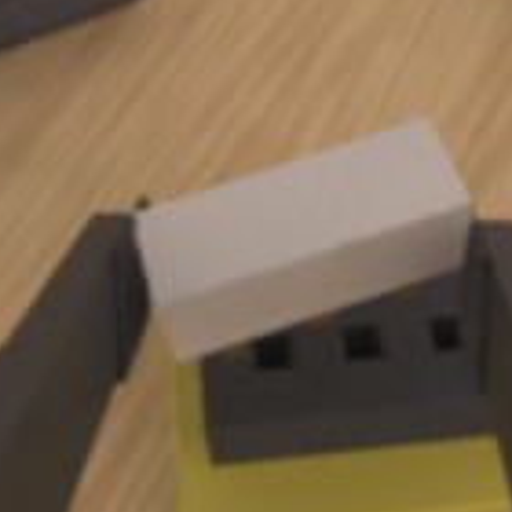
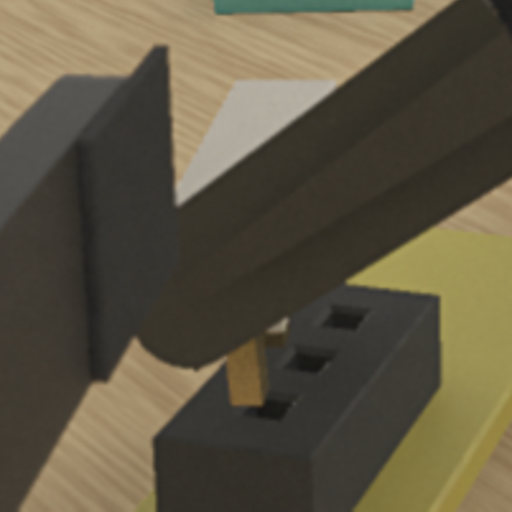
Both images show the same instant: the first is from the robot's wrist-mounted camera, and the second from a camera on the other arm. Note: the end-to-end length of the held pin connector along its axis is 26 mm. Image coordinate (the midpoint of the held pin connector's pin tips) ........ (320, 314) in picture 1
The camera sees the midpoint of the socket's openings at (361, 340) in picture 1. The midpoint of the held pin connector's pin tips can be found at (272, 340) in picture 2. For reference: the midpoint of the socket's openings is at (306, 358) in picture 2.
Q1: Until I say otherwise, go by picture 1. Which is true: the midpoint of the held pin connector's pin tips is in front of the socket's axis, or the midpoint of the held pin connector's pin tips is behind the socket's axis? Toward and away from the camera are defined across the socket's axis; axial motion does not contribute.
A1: Behind
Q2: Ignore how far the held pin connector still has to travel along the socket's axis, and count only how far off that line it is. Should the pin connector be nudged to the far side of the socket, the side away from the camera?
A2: No
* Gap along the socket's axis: 4.9 mm
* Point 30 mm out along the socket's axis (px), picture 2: (297, 132)
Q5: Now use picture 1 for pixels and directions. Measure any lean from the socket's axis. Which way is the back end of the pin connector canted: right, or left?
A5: It's canted left.
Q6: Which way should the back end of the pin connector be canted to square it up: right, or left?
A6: It should be canted right.
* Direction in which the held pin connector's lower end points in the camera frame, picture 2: [0.05, 0.95, 0.30]
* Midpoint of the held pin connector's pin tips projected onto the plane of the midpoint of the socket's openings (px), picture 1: (320, 331)
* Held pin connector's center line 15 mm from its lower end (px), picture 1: (307, 257)
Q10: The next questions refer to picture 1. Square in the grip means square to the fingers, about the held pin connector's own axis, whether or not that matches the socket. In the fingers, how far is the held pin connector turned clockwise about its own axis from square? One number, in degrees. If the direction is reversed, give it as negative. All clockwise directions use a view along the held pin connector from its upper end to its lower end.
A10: -20
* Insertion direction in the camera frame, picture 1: [0.04, 0.63, 0.77]
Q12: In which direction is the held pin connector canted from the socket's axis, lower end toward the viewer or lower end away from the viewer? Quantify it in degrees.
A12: 0°
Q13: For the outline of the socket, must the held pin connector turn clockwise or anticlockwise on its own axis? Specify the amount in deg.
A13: Clockwise, 11°
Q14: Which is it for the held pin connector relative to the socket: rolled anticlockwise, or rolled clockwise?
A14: Anticlockwise
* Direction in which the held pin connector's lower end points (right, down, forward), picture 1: [0.14, 0.63, 0.76]
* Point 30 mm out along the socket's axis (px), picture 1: (369, 223)
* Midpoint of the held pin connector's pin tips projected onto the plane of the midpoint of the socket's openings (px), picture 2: (274, 376)
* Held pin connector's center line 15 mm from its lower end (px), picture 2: (261, 230)
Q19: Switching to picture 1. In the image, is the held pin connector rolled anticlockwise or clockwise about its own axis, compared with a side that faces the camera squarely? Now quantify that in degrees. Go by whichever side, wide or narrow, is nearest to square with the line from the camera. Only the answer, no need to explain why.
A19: Anticlockwise, 7°
